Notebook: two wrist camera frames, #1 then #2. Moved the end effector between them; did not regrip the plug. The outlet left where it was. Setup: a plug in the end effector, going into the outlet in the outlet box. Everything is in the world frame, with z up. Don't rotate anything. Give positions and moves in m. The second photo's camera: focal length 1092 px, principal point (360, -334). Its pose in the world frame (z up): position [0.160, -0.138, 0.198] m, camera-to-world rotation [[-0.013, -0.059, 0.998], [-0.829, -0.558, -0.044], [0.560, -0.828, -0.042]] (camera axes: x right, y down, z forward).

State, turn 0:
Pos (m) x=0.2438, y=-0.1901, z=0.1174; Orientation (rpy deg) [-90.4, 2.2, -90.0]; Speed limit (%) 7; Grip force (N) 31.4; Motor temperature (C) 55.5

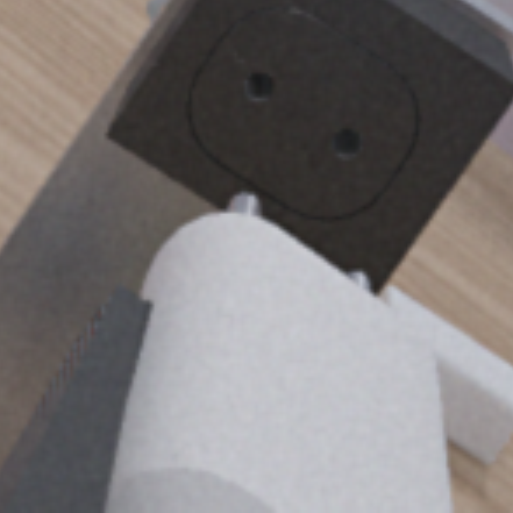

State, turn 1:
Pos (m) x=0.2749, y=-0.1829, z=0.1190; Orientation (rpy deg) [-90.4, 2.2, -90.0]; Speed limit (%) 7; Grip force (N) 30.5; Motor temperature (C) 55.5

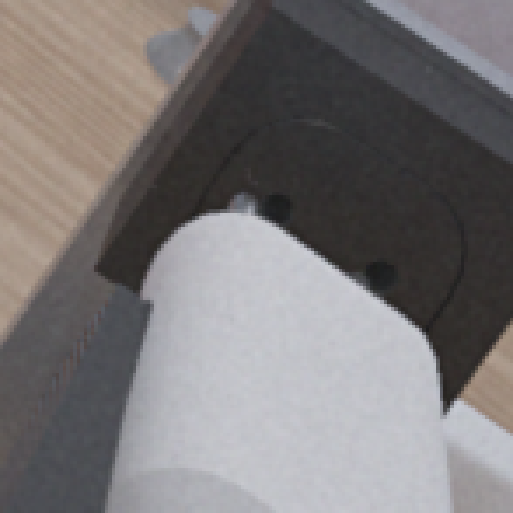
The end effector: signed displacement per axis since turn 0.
x=0.0311, y=0.0072, z=0.0016
